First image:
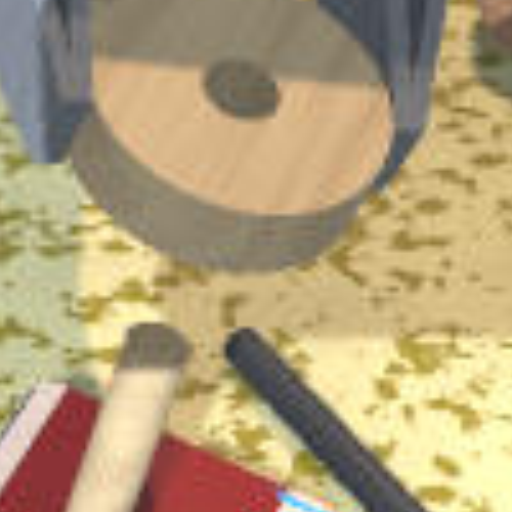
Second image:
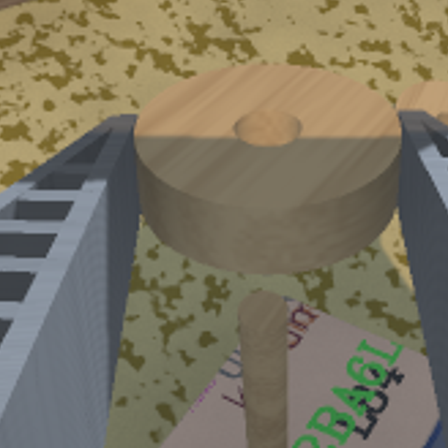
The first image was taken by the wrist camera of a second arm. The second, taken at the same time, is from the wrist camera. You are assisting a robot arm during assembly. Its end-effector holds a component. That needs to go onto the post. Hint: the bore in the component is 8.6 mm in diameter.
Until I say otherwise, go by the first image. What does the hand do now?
Swing the component's tail end 4° to the left and 10° further from the camera, pivoting on its leading end. Move the component 1.3 mm to the right. Then push it straight on.

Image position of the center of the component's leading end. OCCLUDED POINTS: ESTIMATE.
(213, 152)

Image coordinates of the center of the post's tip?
(158, 344)

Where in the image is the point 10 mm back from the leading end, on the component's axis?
(241, 91)

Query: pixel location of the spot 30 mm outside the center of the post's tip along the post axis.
(230, 139)

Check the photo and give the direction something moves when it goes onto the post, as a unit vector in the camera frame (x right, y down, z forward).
[-0.21, 0.68, 0.70]

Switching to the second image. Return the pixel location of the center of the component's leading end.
(268, 192)

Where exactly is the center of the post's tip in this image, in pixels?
(263, 310)

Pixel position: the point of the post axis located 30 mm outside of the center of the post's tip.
(259, 177)

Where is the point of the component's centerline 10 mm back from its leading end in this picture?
(267, 129)

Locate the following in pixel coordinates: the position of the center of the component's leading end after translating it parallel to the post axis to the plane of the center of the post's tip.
(270, 313)

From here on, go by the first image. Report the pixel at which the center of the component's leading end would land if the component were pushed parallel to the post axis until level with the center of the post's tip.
(147, 340)
